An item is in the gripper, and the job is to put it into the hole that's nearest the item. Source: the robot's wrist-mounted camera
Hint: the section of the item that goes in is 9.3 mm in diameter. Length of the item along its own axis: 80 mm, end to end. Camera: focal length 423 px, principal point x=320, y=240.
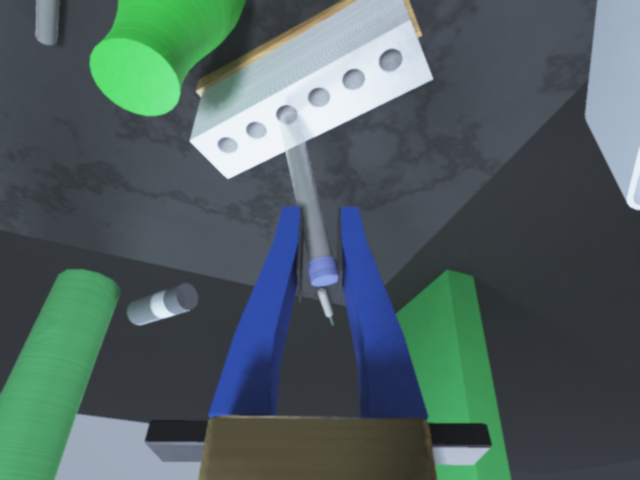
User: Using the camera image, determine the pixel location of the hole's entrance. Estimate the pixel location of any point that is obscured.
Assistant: x=286, y=115

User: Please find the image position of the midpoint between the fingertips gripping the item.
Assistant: x=320, y=224

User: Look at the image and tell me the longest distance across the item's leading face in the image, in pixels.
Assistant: 18 px

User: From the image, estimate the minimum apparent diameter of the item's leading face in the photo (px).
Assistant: 13 px

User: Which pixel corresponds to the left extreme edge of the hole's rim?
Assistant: x=275, y=114

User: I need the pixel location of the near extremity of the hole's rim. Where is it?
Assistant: x=287, y=105

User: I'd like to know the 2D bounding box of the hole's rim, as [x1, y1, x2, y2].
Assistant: [275, 105, 297, 124]

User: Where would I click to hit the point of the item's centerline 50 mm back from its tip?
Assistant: x=310, y=213

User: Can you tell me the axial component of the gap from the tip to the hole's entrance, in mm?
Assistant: 5.1 mm

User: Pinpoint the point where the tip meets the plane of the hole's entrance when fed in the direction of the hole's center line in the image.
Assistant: x=289, y=111

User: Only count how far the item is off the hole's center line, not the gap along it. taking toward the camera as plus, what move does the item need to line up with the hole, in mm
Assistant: -1.8 mm

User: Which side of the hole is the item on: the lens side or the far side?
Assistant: the lens side

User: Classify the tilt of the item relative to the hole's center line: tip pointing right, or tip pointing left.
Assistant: Left

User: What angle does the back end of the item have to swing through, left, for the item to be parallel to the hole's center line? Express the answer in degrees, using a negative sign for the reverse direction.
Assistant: 11.0

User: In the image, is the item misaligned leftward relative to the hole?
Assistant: No

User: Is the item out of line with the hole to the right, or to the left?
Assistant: right

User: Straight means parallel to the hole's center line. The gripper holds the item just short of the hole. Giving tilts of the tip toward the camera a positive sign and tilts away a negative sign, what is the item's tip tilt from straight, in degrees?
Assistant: +13.0°

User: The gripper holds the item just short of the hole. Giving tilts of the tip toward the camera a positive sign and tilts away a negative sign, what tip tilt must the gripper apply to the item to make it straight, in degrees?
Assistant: -13.0°
